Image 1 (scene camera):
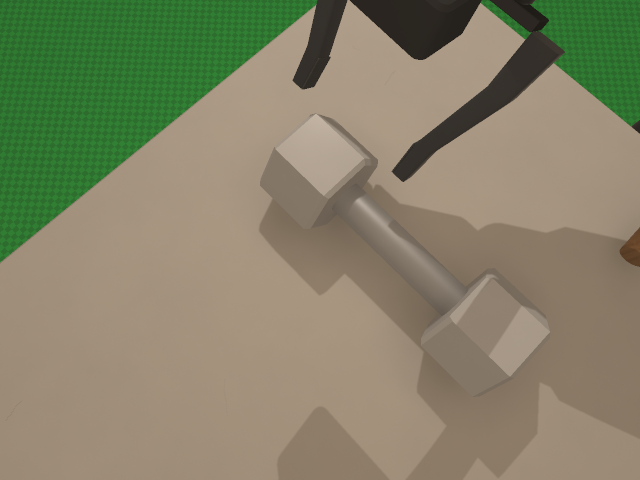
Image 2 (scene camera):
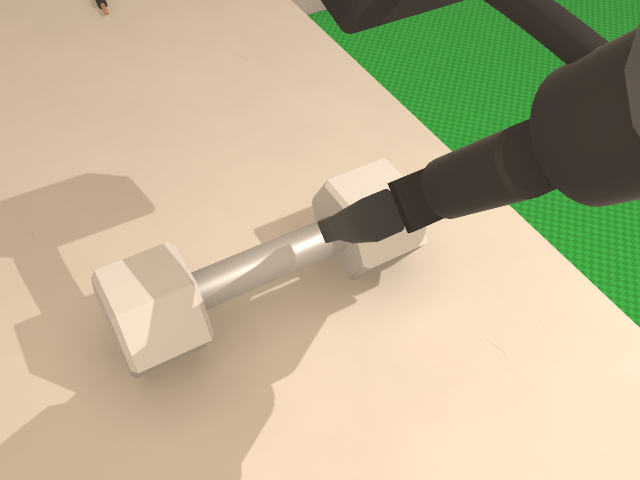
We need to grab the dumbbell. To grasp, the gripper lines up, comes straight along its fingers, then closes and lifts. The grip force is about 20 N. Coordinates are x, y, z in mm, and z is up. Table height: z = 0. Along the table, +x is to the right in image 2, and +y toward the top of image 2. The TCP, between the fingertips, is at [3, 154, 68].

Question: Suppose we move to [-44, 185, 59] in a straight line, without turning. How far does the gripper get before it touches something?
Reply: About 27 mm
